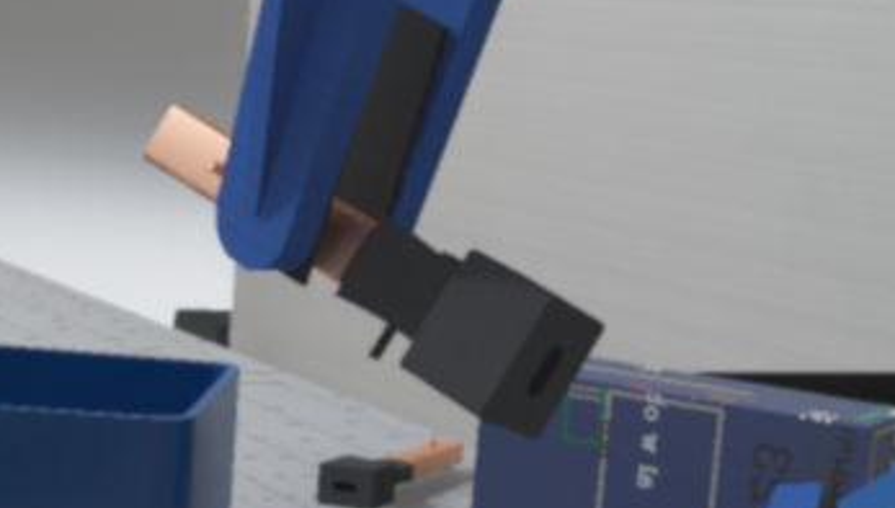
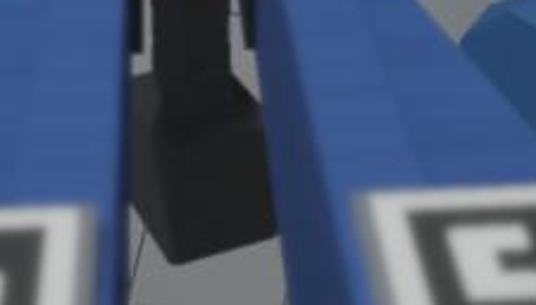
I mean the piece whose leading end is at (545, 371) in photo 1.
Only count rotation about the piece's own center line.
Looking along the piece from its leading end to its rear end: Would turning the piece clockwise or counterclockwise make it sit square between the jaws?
Counterclockwise

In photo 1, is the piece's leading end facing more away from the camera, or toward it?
Toward

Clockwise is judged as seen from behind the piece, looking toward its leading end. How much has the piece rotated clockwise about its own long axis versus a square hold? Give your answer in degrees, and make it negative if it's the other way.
-19

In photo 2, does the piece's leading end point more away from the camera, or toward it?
Away
